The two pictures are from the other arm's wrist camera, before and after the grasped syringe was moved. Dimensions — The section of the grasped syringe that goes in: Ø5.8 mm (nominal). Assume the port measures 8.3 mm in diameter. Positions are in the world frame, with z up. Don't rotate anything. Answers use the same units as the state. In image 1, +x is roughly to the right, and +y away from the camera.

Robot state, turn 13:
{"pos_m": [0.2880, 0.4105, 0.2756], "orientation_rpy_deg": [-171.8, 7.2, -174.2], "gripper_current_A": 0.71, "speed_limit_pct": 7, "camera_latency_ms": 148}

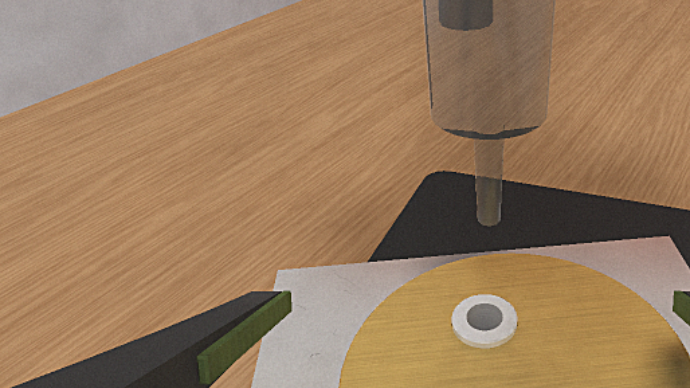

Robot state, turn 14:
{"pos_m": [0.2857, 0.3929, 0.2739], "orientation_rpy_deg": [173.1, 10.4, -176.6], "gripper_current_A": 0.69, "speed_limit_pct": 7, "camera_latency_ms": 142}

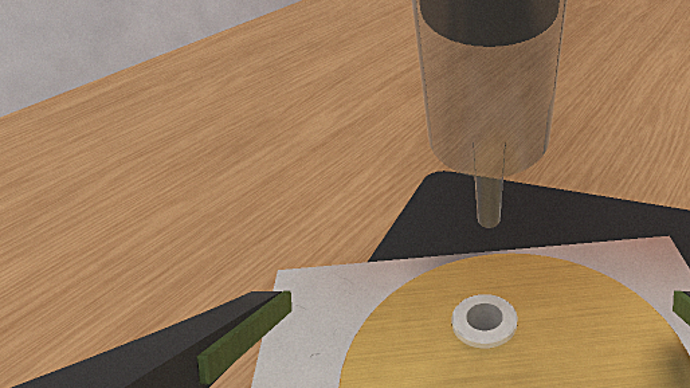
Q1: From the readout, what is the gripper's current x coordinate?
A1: 0.2857
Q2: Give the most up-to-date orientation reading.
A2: [173.1, 10.4, -176.6]
